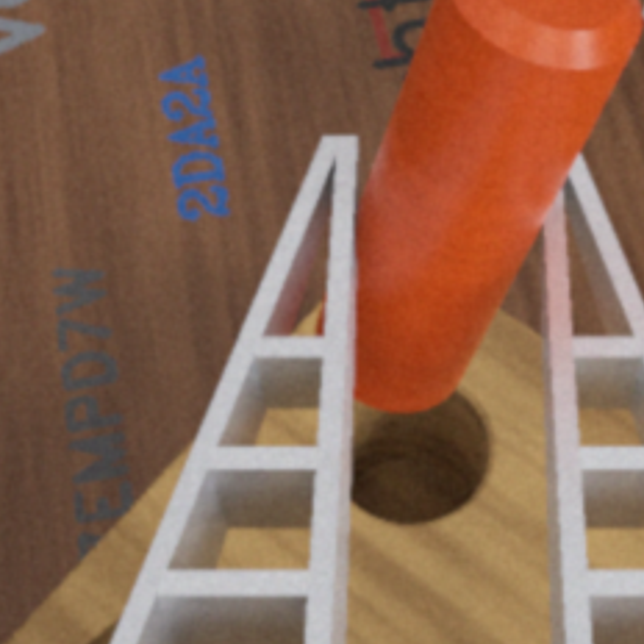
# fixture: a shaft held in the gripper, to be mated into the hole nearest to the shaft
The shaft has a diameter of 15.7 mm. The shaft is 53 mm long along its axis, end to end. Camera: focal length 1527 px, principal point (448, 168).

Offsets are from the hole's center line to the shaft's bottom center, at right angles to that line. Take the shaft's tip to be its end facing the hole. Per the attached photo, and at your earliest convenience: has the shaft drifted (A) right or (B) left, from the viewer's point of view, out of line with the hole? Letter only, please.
B
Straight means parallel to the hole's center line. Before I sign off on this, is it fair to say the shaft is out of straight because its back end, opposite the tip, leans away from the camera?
Yes
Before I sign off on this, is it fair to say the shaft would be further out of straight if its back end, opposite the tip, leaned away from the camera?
Yes
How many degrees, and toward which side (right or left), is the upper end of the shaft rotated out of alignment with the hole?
12.7° to the right
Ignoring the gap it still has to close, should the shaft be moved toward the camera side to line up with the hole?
No
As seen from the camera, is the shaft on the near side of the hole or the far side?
near
